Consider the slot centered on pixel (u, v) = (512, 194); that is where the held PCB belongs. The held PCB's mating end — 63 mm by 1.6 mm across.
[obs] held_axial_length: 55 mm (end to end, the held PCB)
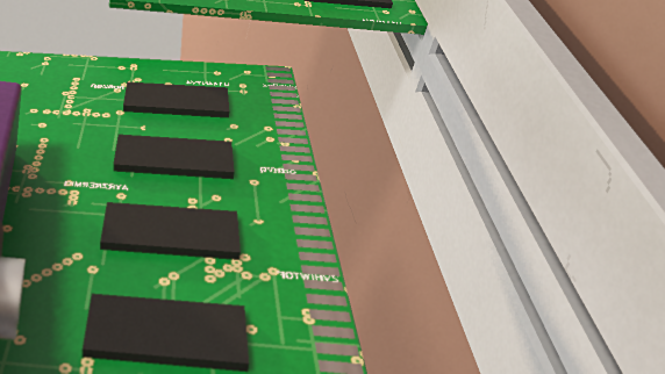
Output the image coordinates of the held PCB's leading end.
(322,196)
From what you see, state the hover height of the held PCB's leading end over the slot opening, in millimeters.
22.6 mm
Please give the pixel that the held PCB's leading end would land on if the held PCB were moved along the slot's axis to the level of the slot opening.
(521,214)
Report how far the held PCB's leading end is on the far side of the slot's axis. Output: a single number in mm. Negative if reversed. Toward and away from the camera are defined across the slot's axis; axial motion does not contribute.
-2.1
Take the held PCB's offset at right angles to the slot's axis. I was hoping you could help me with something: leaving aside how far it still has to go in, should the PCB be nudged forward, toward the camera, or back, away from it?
back
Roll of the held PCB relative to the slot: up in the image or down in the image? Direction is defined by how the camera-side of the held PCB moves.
Up
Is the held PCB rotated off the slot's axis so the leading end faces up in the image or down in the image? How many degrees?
Up, 1°
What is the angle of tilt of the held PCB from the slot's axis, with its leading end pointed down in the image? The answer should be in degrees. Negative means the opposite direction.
-1
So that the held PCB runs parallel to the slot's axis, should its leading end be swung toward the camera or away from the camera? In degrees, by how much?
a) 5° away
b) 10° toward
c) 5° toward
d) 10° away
a
